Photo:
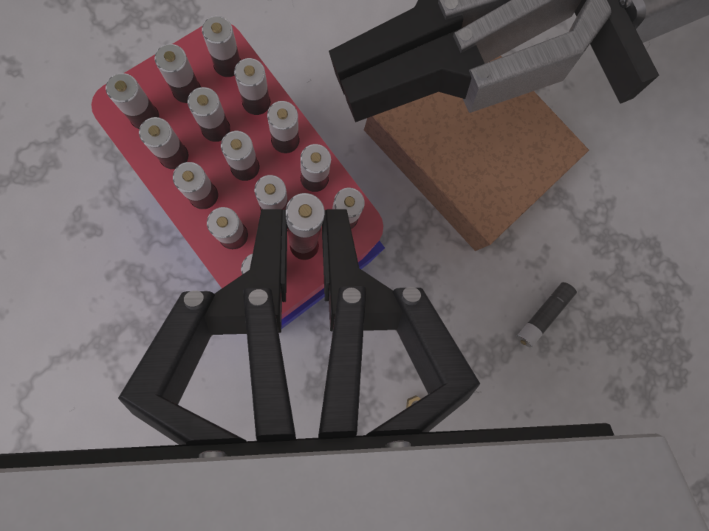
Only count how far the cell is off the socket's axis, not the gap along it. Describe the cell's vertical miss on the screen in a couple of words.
Too far up

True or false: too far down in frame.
False
